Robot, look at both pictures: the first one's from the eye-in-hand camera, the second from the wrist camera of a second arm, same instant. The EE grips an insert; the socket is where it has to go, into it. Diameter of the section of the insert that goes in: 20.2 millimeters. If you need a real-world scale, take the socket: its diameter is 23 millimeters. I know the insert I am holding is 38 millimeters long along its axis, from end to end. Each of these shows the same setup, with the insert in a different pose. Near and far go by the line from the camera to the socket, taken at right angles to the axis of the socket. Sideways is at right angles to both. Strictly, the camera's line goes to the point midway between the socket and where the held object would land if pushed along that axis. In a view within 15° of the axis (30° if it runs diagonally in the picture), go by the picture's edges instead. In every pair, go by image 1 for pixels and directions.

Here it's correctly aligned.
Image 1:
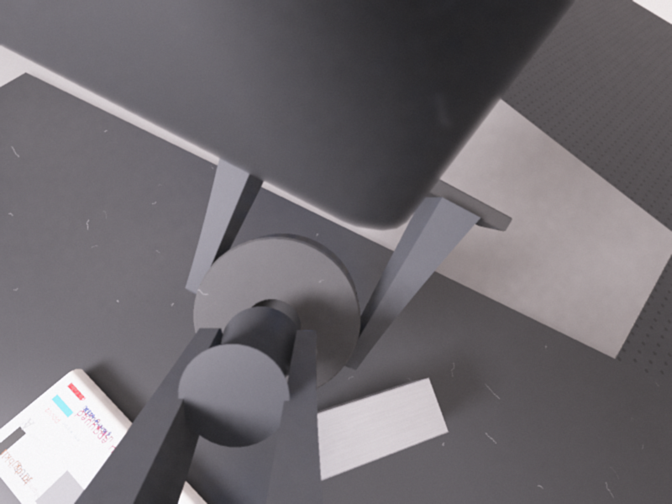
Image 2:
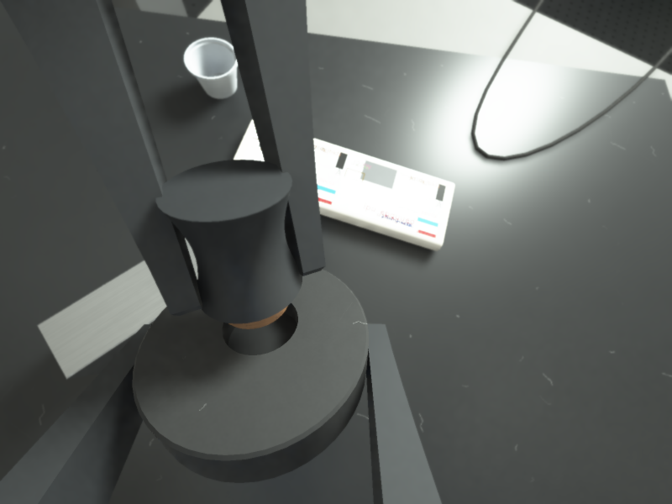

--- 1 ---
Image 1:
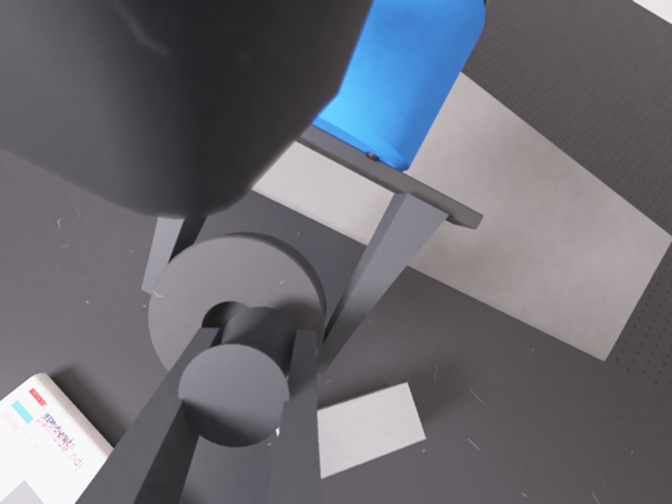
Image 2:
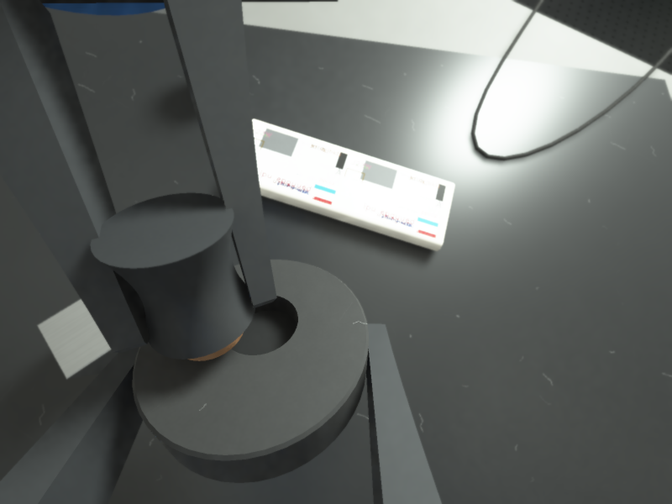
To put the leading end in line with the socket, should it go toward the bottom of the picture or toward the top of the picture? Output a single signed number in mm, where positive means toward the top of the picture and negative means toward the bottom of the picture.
1
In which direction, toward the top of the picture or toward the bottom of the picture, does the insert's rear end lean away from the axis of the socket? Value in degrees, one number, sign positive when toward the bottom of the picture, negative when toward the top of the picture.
0
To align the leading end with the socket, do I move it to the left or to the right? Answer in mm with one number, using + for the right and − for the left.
-14
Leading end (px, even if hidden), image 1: (267, 336)
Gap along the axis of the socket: 3 mm
